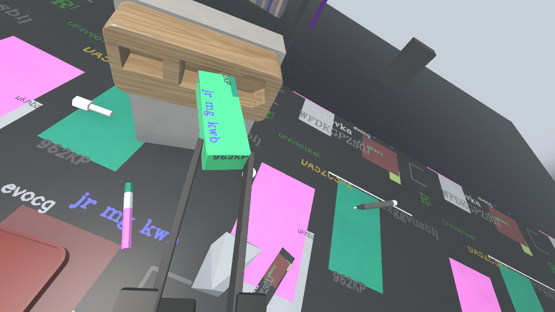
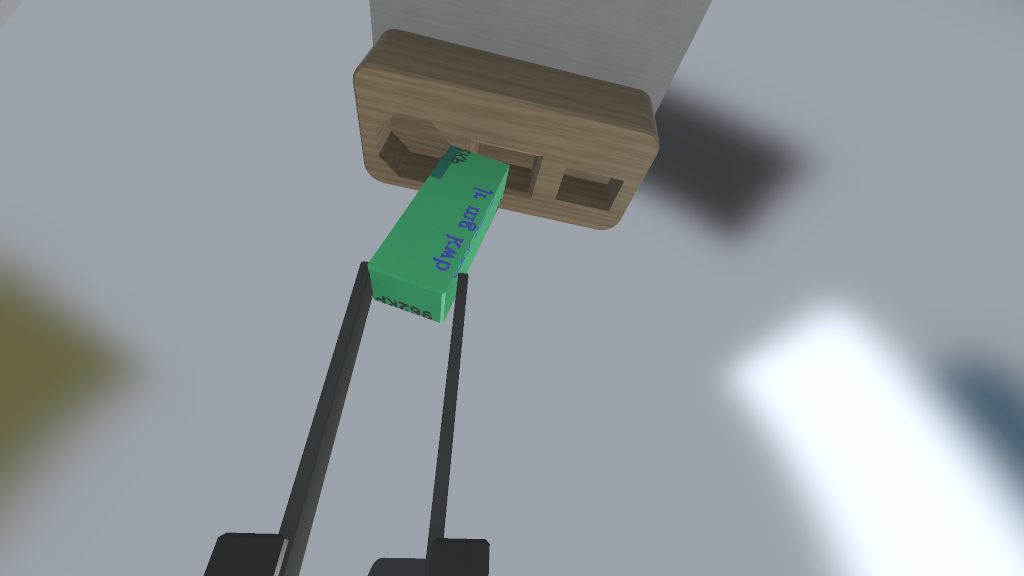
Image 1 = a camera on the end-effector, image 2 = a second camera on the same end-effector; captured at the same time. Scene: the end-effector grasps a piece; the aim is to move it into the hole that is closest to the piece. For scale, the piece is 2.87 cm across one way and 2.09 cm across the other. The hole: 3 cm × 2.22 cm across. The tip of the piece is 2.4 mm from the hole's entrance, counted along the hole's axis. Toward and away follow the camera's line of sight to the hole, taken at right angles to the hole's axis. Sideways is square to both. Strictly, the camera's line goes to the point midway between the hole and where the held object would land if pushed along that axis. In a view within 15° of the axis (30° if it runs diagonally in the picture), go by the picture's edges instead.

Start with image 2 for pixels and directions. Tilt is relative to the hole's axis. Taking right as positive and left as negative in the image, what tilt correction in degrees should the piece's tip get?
-10°
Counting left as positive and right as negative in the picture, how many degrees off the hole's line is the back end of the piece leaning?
10°
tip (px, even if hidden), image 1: (214, 82)
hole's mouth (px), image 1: (200, 79)
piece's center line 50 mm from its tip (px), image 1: (221, 128)
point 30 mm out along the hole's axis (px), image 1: (196, 103)
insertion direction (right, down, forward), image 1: [-0.09, -0.83, 0.55]
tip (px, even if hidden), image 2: (478, 172)
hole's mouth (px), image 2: (502, 170)
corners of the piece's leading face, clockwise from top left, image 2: (453, 146), (507, 164), (501, 196), (451, 178)
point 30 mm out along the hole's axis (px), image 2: (494, 212)
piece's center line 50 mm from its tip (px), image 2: (438, 241)
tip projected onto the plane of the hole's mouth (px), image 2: (479, 169)
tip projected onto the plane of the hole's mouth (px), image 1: (214, 81)
